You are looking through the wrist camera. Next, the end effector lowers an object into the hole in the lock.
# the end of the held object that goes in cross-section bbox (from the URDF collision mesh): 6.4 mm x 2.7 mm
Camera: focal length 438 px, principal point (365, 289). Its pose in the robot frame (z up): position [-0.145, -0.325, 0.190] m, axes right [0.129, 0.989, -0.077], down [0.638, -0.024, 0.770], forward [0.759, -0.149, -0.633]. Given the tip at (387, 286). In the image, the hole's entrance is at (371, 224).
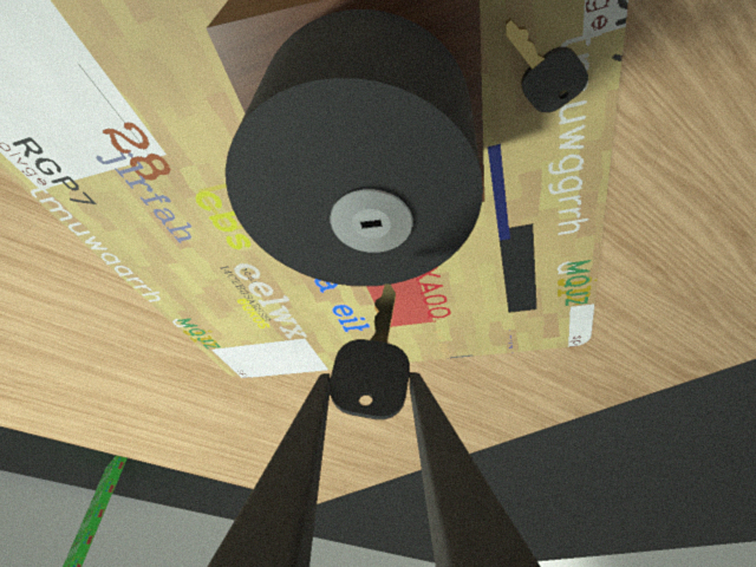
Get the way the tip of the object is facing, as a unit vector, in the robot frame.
[-0.13, 0.13, -0.98]
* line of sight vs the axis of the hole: 42°
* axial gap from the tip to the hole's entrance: 10.1 mm

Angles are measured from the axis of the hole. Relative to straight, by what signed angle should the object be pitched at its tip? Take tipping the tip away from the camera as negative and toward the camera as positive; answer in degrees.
-8°

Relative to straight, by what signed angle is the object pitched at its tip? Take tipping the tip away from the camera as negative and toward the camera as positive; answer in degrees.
+8°

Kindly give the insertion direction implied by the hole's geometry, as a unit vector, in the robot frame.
[0.00, 0.00, -1.00]
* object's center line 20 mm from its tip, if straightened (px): (384, 336)
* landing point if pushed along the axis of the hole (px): (389, 264)

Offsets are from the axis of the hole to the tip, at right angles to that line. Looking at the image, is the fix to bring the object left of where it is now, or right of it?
The fix is to bring it left.

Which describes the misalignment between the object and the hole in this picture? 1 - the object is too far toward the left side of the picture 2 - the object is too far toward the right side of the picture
2
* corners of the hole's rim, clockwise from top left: (359, 221), (380, 219), (382, 226), (361, 228)
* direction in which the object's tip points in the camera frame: [0.19, -0.84, 0.51]

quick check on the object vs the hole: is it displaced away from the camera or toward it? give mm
away from the camera, 18.2 mm

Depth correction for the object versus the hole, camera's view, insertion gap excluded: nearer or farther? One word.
nearer

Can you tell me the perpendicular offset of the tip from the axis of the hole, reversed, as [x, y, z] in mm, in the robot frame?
[-19.1, -4.0, 0.0]

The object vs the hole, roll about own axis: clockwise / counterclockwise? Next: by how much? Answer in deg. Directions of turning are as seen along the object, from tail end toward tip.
12° clockwise

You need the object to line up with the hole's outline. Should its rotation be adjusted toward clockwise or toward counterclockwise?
It should be adjusted toward counterclockwise.
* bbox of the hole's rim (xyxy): [359, 219, 382, 228]

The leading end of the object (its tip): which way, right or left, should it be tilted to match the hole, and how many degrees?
Left, 6°

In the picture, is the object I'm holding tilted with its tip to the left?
No
